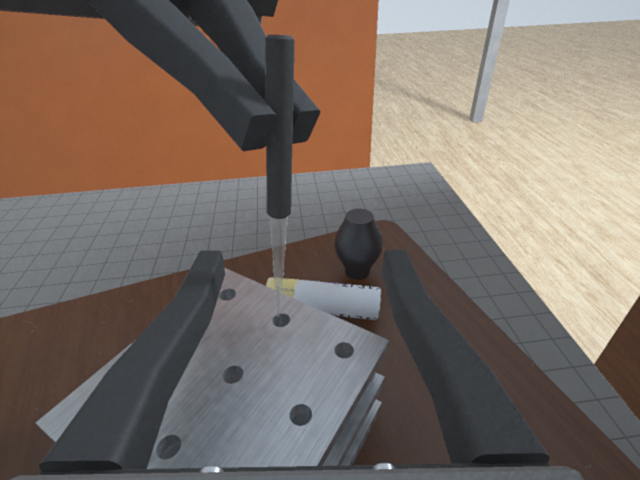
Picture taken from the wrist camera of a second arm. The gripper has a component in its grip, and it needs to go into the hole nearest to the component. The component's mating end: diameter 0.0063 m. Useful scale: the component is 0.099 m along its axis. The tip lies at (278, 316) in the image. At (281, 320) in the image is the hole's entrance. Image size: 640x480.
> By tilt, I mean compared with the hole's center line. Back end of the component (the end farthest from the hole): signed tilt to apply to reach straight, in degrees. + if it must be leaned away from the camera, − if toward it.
-9°

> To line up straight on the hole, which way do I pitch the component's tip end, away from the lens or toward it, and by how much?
Away from the lens, 9°

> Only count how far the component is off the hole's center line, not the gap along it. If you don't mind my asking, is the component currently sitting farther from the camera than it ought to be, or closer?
closer

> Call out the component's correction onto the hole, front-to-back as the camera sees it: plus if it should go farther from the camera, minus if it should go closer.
+1 mm
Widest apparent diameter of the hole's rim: 18 px
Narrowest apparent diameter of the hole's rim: 14 px
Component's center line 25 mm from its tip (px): (278, 261)
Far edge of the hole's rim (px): (280, 313)
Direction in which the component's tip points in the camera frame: [-0.05, 0.89, 0.45]
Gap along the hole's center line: 4 mm
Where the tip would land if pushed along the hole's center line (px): (279, 323)
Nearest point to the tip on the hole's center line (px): (280, 312)
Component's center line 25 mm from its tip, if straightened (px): (271, 268)
